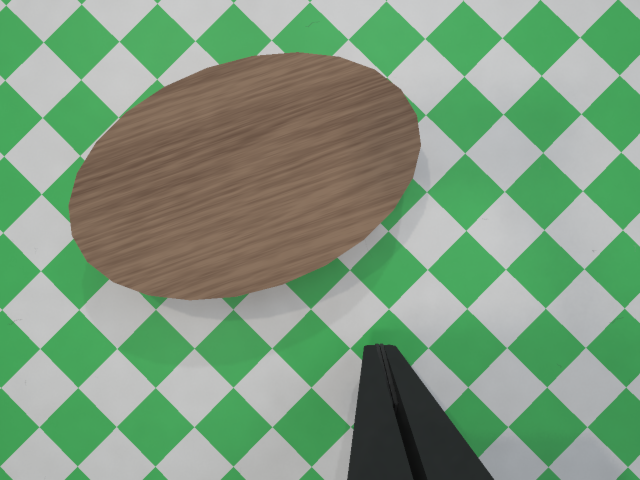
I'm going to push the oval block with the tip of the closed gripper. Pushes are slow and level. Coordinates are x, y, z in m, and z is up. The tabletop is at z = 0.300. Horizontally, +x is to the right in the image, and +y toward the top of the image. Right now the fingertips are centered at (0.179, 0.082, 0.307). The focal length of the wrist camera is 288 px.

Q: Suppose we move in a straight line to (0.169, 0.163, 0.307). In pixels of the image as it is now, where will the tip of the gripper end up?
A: (351, 126)

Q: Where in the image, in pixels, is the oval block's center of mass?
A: (249, 180)

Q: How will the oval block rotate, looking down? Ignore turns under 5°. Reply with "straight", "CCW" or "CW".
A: CCW
